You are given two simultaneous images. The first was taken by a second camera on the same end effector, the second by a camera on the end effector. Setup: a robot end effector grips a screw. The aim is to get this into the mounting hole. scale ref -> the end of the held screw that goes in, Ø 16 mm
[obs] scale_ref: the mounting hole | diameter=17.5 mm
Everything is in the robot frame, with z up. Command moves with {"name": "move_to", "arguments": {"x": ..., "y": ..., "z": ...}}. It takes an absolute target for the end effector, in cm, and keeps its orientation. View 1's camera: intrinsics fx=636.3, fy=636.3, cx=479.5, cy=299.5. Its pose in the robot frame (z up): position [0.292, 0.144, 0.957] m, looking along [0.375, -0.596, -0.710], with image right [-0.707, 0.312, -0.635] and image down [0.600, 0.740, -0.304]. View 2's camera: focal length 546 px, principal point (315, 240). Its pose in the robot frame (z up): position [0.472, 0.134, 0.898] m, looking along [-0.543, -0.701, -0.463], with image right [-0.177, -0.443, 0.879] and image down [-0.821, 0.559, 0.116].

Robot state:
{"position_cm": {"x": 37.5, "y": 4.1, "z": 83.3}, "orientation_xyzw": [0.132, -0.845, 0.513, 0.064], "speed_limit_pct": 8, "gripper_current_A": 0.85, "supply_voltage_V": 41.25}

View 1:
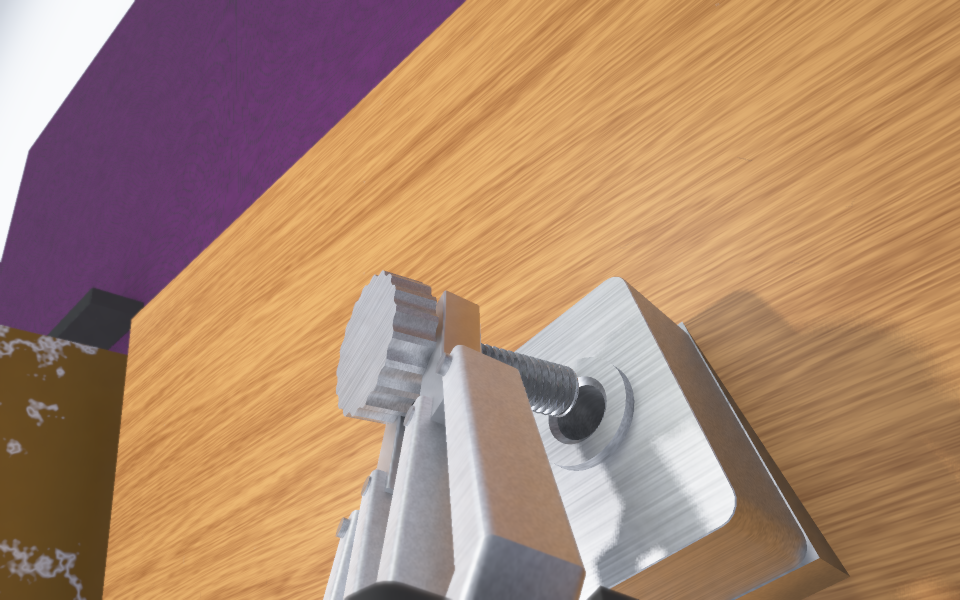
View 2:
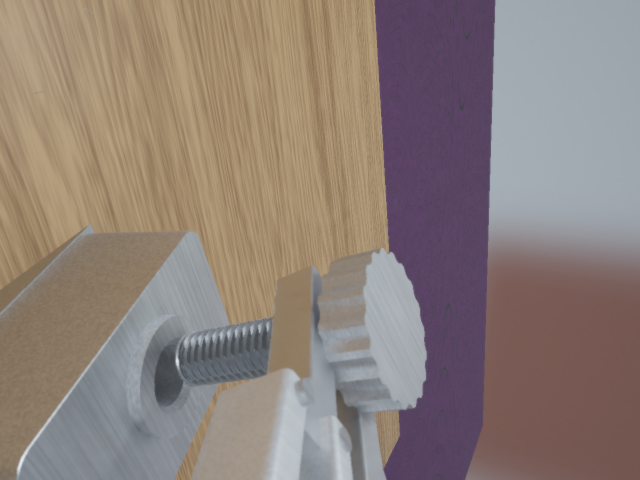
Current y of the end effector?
4.1

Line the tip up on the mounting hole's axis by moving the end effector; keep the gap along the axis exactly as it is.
{"name": "move_to", "arguments": {"x": 37.4, "y": 4.7, "z": 83.4}}

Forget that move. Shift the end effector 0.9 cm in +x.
{"name": "move_to", "arguments": {"x": 38.4, "y": 4.1, "z": 83.3}}
